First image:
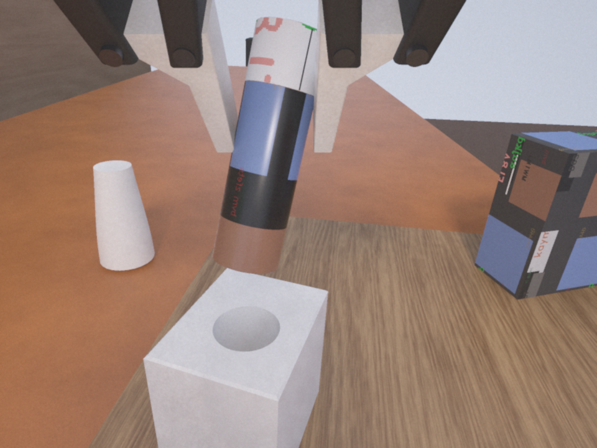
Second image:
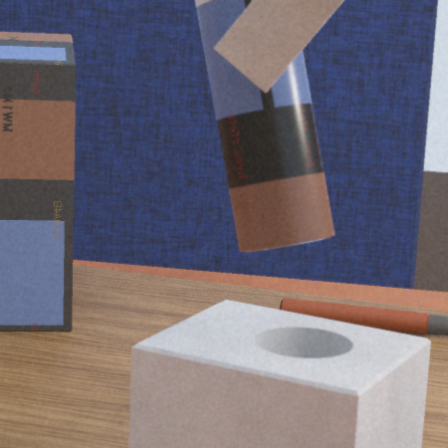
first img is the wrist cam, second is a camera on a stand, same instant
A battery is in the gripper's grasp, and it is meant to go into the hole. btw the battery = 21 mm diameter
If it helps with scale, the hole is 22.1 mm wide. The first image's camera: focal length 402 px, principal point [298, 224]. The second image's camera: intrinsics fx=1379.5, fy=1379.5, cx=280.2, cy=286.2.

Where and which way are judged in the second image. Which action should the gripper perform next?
Tilt the battery's rear end 13.4° right and 11.9° to the near side, pivoting on its tip. Move the battery 4.9 mm right. Then push it straight in.
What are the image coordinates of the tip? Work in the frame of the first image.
[245, 262]
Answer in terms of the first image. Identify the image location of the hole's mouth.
[246, 327]
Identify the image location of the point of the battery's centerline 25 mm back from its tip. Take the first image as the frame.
[261, 185]
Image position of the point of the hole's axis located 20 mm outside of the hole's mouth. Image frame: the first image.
[245, 276]
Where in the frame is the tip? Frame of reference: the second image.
[287, 244]
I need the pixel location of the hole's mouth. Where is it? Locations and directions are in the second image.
[303, 342]
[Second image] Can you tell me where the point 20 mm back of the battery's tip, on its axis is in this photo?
[271, 153]
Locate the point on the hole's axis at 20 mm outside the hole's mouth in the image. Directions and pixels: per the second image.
[309, 255]
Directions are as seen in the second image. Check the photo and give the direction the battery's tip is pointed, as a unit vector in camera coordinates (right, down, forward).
[0.17, 0.98, 0.07]
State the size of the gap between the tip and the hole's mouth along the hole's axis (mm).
22.2
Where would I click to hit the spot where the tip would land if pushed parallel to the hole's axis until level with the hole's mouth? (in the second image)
[281, 341]
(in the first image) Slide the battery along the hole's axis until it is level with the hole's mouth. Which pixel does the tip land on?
[246, 317]
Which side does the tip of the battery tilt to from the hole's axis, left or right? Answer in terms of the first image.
Left
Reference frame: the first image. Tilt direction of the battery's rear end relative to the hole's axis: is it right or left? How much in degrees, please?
11.9° right
